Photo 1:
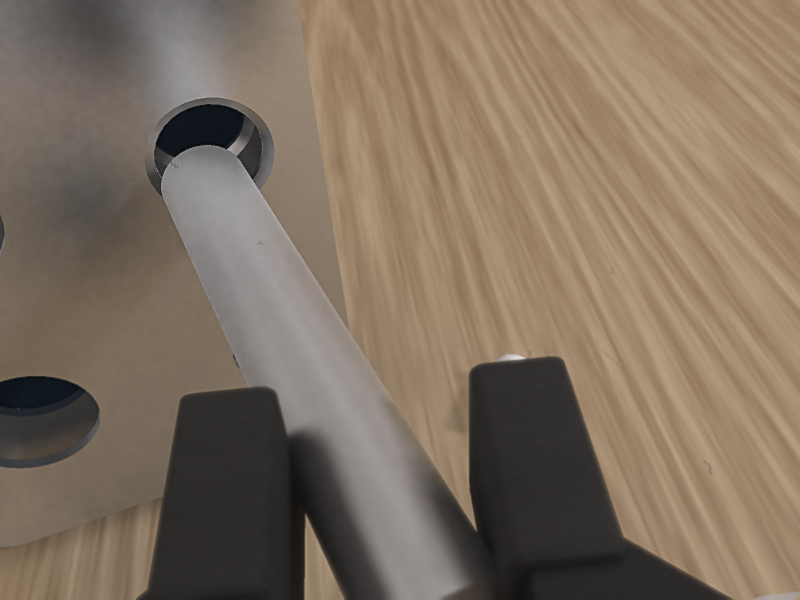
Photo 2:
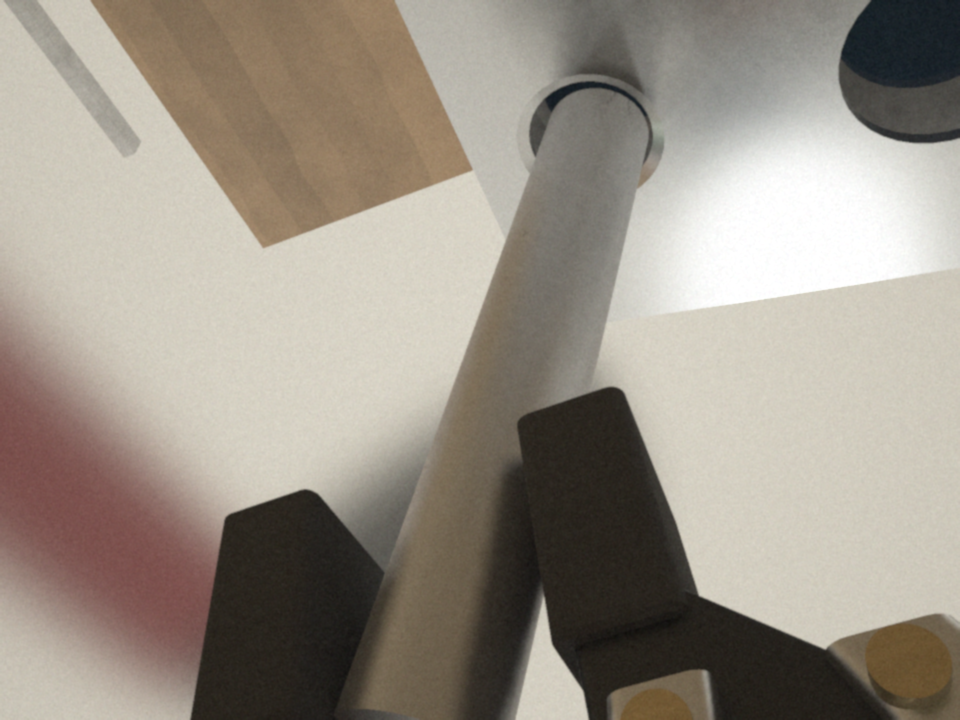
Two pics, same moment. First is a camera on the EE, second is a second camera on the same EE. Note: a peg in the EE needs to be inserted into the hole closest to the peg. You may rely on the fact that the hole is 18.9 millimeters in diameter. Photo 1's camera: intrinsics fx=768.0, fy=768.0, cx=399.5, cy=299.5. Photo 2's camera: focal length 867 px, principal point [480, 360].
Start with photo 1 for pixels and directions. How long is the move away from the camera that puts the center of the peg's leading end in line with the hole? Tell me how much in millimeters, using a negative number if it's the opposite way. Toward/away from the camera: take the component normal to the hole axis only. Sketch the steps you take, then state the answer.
Photo 1: tip at [204, 184], hole at [211, 158]
Photo 2: tip at [597, 133], hole at [589, 142]
Let g be the gap along the axis, d the offset away from photo 1's camera, and s the offset to the right in photo 1
s ≈ -2.7 mm
In photo 1 it looks 3.8 mm out along the axis: 0.5 g + 0.87 d + 0.02 s = 3.8
In photo 2 it looks -1.4 mm out along the axis: 0.54 g - 0.73 d + 0.42 s = -1.4
Solving: g = 3.1 mm, d = 2.7 mm
=> -2.7
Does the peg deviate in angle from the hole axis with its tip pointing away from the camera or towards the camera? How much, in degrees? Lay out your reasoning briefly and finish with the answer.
Tip at [204, 184]
50 mm back along its center line: [305, 369]
If it were straight, that would be at [275, 382]
The difference has a component of 0.4 px towards the camera
At about 5.38 px/mm, that's 0.4 / 5.38 = 0.1 mm
Its rear end leans asin(0.1 / 50) = 0° that way
=> 0°
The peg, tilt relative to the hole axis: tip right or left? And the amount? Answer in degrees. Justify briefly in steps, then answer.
Tip at [204, 184]
50 mm back along its center line: [305, 369]
If it were straight, that would be at [275, 382]
The difference has a component of 32.4 px right
At about 7.95 px/mm, that's 32.4 / 7.95 = 4.1 mm
Its rear end leans asin(4.1 / 50) = 5° that way, so its tip points left
=> 5° left
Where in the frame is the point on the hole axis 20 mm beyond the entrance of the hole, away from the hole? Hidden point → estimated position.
[235, 219]
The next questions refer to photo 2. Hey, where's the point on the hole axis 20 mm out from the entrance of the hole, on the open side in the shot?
[574, 223]
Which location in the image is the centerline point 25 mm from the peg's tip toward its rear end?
[564, 244]
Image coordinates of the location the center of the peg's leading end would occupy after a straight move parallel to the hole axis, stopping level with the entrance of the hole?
[599, 122]
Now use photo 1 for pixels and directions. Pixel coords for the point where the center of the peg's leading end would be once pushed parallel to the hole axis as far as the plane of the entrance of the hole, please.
[201, 175]
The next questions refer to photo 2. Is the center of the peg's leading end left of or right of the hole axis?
Right
